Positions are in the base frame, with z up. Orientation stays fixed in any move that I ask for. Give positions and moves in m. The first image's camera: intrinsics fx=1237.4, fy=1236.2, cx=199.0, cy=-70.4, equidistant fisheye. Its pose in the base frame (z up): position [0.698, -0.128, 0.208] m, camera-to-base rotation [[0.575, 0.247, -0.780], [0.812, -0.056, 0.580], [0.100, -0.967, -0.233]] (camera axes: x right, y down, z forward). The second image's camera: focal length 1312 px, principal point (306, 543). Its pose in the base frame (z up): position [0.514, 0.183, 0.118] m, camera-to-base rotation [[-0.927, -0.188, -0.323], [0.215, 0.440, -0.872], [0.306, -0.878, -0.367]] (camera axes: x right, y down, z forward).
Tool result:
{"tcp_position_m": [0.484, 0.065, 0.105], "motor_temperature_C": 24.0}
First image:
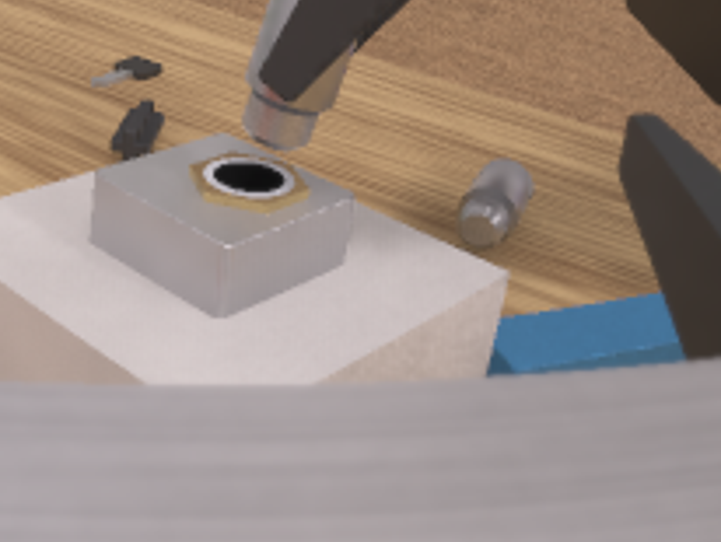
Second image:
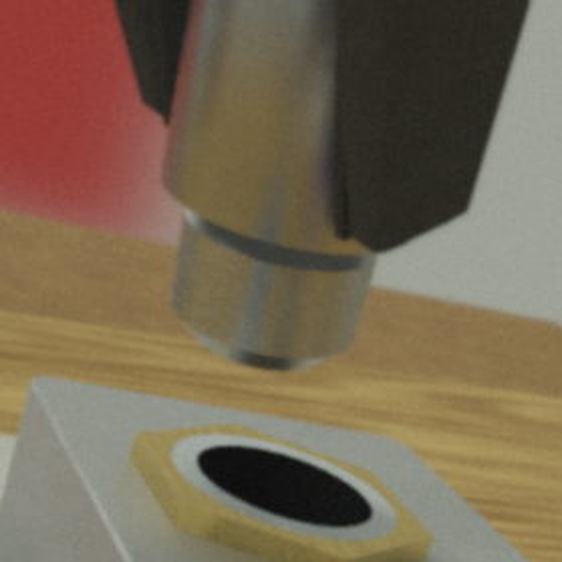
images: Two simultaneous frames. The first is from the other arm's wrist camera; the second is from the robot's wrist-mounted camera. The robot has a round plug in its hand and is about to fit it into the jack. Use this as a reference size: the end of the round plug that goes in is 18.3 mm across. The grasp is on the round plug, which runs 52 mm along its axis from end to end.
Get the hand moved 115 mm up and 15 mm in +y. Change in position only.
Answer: [0.000, 0.015, 0.115]

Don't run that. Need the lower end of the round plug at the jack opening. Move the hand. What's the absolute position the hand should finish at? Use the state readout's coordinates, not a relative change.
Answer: [0.477, 0.065, 0.091]
